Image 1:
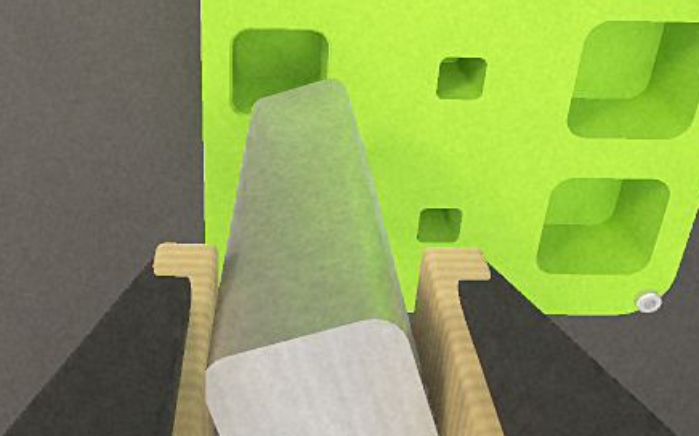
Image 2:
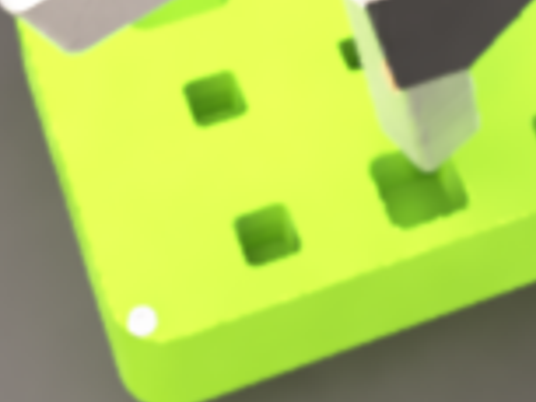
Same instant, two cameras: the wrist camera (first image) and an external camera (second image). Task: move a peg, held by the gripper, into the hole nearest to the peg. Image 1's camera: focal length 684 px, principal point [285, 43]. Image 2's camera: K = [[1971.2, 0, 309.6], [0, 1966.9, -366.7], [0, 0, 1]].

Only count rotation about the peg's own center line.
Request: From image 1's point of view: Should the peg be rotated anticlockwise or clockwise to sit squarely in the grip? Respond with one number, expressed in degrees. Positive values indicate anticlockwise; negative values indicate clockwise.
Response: -19
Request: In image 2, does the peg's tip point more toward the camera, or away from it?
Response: away
